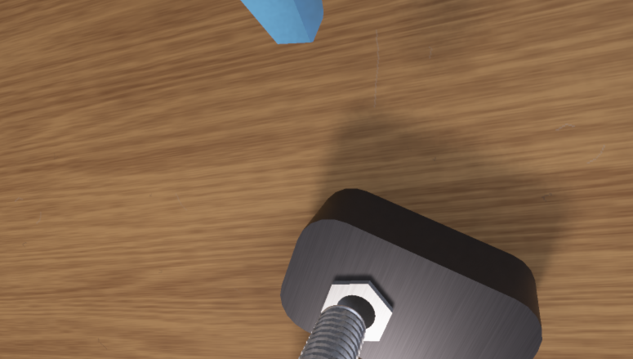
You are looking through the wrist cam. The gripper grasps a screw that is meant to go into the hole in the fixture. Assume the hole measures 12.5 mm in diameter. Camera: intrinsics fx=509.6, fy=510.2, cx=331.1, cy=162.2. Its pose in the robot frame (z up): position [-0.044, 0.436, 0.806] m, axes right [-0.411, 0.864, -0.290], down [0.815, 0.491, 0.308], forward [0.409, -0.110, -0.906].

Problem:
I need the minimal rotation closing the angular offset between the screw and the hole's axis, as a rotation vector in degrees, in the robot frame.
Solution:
[2, 0, 0]

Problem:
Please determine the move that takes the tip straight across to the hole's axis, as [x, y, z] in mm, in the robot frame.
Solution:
[18.0, 3.9, 0.0]

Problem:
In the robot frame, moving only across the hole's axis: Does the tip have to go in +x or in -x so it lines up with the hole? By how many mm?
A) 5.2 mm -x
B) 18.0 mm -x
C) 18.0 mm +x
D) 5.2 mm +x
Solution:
C

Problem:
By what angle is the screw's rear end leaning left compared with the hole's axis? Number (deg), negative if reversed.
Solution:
-2

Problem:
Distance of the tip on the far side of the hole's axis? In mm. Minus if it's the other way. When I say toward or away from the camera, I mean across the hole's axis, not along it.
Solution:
-18.3

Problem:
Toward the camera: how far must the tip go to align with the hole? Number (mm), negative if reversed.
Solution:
-18.3

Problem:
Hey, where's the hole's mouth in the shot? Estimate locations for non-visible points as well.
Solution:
(355, 312)

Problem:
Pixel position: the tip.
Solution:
(342, 325)

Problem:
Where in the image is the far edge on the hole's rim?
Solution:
(348, 328)

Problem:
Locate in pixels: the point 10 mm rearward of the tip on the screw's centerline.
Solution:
(331, 352)

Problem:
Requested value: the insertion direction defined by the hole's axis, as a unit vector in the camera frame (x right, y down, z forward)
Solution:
[0.29, -0.31, 0.91]

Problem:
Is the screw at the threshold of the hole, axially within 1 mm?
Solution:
No

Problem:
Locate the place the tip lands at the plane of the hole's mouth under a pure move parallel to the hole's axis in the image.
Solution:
(370, 263)
